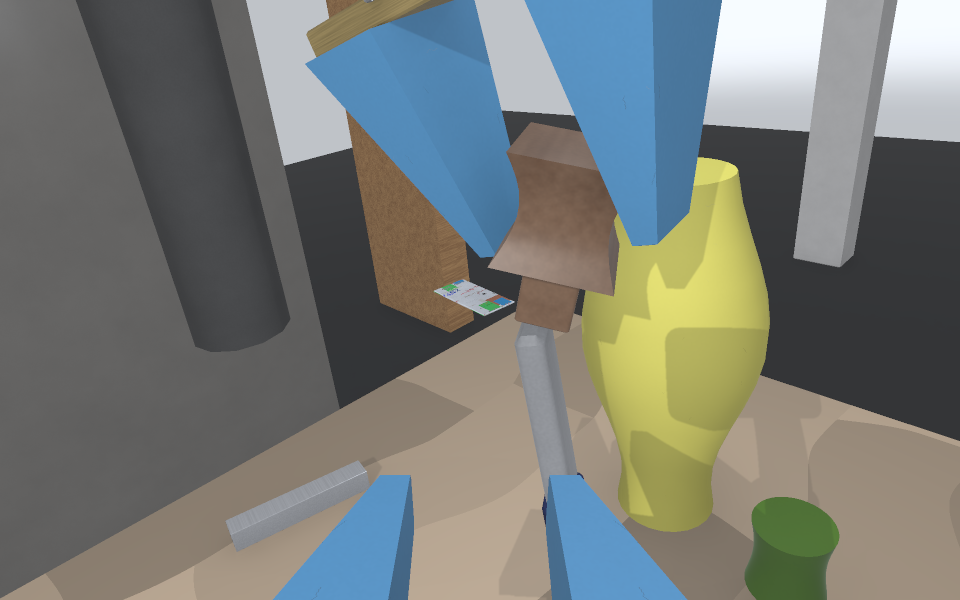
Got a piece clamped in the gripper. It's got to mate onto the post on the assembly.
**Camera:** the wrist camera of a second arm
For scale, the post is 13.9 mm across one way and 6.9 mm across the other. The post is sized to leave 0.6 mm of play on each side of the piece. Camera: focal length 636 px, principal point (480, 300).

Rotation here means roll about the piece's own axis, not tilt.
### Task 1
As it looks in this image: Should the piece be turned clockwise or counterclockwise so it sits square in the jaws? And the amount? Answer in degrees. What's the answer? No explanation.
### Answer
clockwise, 31°
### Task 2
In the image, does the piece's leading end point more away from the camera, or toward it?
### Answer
away
